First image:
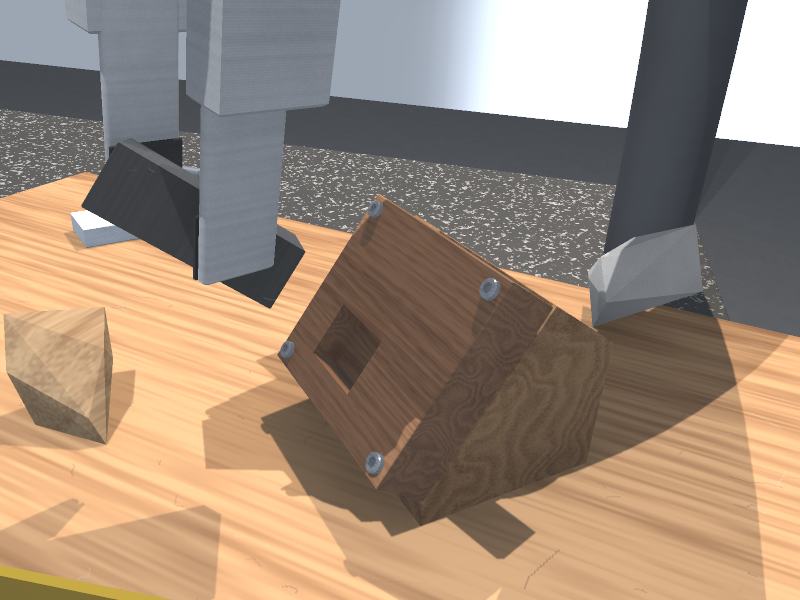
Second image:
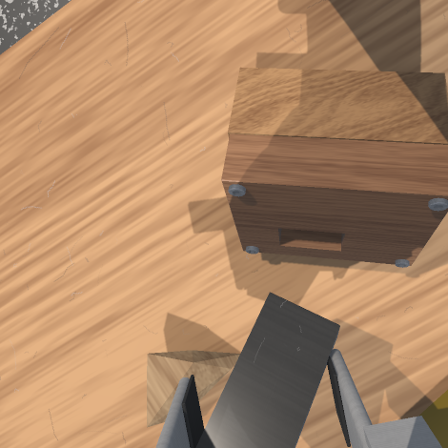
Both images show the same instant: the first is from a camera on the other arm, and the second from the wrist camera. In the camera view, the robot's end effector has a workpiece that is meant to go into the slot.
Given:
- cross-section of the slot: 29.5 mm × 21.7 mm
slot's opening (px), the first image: (345,347)
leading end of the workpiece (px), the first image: (284,270)
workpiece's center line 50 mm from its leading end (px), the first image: (136,186)
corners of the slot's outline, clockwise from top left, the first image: (343,304), (381,341), (347,394), (312,352)
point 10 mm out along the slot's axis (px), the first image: (324,338)
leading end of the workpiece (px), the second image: (304,314)
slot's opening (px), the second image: (310,239)
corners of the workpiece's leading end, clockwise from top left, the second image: (269,291), (340,325), (337,336), (273,305)
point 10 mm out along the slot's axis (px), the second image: (309,260)
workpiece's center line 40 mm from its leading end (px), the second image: (258,421)
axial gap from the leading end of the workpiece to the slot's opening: 37.1 mm
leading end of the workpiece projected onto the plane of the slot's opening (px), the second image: (309,226)
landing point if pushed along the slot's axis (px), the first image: (367,310)
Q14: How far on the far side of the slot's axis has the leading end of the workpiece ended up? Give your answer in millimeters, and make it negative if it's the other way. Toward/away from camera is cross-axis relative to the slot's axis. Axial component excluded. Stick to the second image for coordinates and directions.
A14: -15.3
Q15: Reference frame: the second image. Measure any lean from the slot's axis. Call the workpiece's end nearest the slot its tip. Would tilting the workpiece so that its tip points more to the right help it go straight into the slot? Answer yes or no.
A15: no
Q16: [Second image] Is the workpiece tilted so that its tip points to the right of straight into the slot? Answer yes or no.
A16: yes
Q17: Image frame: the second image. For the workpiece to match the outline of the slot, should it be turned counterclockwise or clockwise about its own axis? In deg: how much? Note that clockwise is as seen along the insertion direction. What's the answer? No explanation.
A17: clockwise, 1°
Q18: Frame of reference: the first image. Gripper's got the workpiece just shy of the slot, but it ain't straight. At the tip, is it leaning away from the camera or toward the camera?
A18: Toward
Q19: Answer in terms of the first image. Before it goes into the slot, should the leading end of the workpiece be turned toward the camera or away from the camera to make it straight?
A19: away
